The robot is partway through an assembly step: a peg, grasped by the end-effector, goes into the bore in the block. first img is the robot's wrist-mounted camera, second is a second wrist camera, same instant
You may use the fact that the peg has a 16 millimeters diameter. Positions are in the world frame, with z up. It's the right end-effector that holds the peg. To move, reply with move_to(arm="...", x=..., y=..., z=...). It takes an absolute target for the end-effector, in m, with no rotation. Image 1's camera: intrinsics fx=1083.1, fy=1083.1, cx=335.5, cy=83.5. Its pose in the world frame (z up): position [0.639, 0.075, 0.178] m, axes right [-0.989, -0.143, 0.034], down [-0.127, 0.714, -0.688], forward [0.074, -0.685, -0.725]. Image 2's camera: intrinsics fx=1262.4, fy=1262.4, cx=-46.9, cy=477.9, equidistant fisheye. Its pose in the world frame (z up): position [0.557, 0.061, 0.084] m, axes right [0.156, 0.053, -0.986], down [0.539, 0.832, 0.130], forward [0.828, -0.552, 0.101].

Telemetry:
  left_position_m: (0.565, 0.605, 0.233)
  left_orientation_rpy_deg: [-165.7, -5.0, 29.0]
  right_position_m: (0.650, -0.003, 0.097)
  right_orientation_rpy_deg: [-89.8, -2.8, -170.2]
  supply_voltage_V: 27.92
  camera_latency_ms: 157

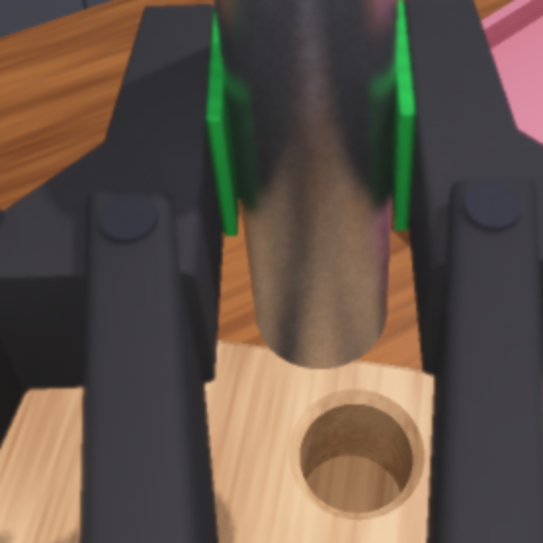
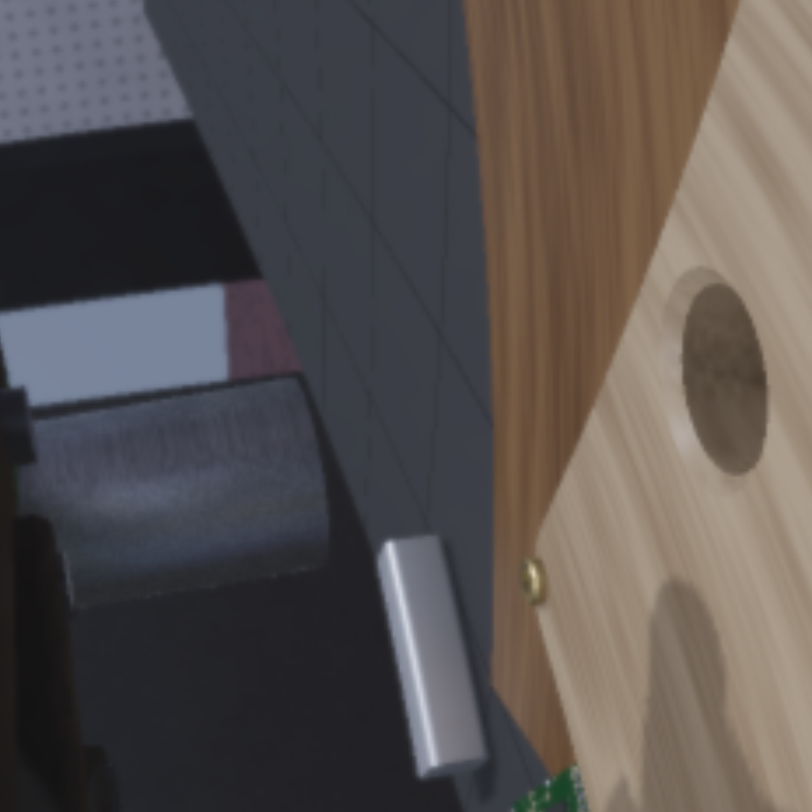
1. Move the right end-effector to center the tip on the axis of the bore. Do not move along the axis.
move_to(arm="right", x=0.644, y=-0.003, z=0.097)
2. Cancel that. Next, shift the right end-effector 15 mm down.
move_to(arm="right", x=0.650, y=-0.003, z=0.082)
